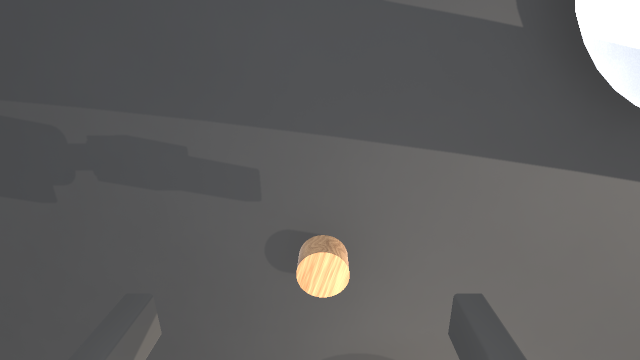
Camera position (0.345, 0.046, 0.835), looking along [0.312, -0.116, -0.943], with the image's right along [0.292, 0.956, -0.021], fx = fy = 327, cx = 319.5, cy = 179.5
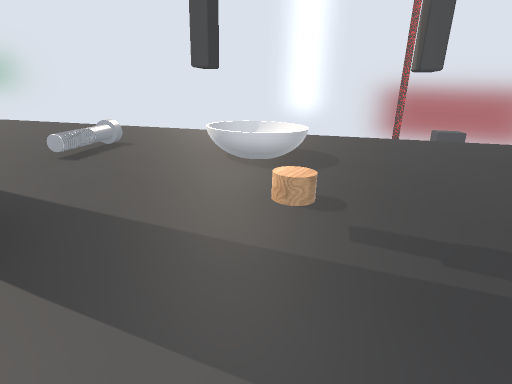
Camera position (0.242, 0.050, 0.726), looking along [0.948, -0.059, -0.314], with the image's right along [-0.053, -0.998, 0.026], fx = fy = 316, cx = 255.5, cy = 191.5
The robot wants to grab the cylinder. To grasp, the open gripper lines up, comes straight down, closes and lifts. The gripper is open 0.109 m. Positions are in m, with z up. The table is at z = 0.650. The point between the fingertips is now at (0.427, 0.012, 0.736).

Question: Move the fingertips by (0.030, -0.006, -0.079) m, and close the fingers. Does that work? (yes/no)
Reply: yes

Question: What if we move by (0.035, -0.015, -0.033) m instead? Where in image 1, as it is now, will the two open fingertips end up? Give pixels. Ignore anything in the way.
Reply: (192, 327) and (407, 327)
